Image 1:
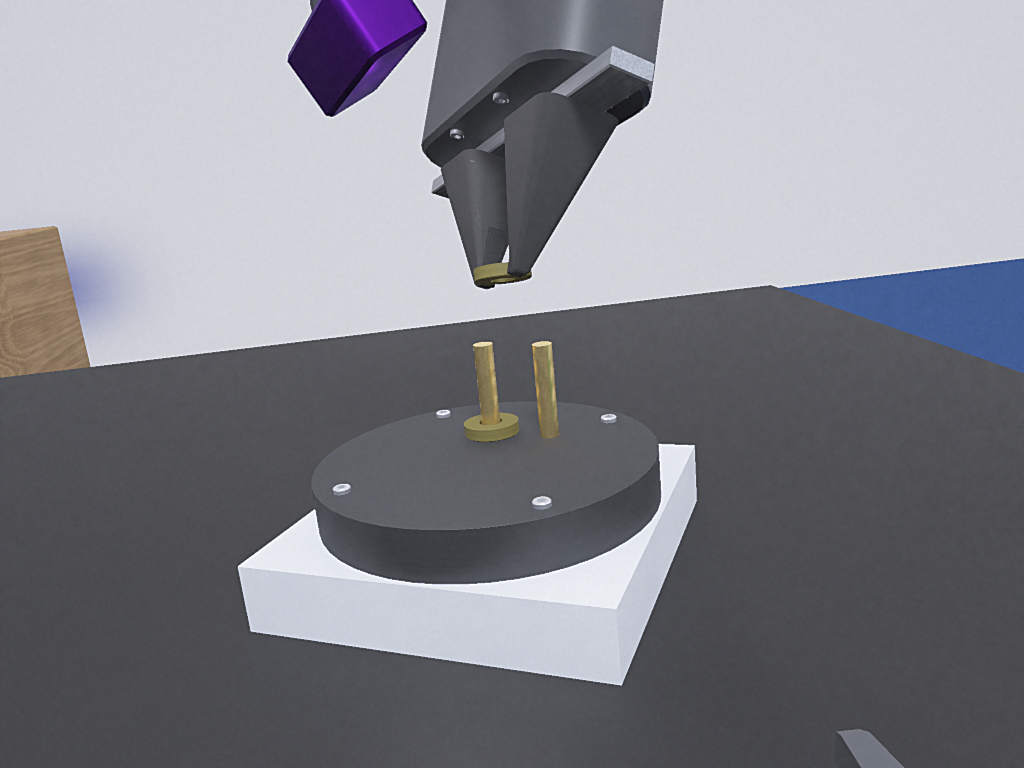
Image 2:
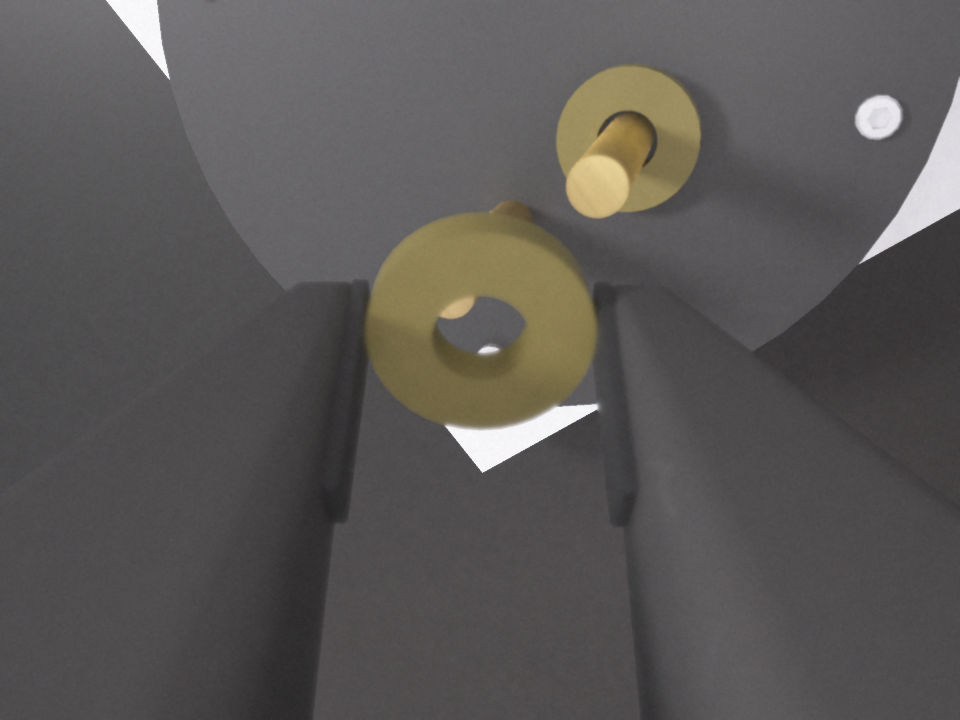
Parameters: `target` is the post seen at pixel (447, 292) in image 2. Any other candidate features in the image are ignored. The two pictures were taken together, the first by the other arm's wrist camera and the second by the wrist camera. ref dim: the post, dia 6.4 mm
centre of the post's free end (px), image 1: (541, 343)
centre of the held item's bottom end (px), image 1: (503, 280)
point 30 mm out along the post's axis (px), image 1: (533, 251)
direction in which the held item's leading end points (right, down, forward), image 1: [0.10, 0.99, -0.03]
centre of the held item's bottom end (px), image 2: (481, 313)
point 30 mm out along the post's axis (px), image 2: (337, 412)
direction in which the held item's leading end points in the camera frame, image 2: [0.01, -0.54, 0.84]
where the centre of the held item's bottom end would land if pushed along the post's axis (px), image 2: (533, 244)
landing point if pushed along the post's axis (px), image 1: (509, 343)
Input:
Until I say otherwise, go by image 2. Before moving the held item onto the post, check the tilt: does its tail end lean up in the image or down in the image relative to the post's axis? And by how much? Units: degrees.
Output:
down, 8°
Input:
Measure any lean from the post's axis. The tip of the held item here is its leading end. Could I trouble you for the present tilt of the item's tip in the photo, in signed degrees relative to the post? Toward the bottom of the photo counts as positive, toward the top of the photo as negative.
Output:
-8°
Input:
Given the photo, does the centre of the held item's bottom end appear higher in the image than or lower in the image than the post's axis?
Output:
higher
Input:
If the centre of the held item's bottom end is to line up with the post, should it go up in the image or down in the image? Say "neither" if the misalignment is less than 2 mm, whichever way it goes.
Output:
down
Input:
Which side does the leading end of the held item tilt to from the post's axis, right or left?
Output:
left
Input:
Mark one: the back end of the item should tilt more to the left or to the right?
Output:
left
